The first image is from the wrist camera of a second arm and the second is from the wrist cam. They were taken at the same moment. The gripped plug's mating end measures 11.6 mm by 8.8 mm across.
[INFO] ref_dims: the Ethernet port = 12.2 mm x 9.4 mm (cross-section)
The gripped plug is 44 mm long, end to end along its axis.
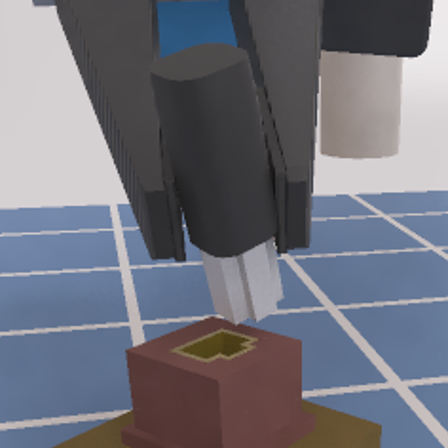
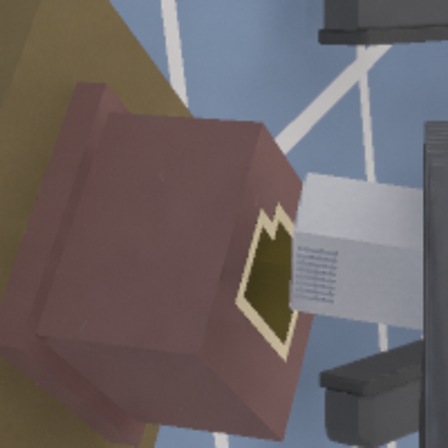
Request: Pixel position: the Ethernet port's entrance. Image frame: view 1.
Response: (215, 345)

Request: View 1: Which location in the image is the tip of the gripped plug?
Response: (249, 305)

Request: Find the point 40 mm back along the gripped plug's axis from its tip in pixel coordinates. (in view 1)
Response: (203, 88)

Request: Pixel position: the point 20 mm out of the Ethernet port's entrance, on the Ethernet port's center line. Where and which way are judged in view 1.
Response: (208, 236)

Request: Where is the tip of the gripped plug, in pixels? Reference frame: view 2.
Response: (297, 241)

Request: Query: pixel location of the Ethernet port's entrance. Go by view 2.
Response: (273, 286)

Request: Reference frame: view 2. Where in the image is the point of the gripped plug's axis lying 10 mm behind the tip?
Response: (408, 258)

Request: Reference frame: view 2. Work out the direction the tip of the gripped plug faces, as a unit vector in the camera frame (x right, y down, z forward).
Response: [-0.99, -0.15, 0.05]

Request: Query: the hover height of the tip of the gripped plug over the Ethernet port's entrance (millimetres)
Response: 5.3 mm

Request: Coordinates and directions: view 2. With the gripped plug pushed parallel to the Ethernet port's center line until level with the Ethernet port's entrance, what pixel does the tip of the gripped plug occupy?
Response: (242, 236)

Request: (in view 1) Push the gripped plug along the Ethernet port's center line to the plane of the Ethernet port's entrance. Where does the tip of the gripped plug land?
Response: (250, 332)

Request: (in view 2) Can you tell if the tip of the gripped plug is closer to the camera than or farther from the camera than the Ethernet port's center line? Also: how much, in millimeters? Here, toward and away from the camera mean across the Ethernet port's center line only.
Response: closer, 8.3 mm

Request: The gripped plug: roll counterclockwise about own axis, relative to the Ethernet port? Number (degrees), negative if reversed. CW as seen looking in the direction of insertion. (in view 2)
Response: -15

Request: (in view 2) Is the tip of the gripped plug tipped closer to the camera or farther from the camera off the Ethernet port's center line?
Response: closer

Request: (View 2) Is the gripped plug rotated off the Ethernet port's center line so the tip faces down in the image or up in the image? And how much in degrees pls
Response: up, 3°

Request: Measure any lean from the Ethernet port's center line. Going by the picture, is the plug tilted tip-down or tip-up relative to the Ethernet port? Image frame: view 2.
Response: tip-up

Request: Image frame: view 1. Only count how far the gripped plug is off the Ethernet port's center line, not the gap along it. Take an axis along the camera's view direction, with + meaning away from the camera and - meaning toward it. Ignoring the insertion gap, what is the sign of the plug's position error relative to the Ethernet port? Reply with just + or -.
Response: +

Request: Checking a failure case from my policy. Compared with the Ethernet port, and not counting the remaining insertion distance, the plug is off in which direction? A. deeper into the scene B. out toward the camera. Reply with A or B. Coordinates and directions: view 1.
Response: A
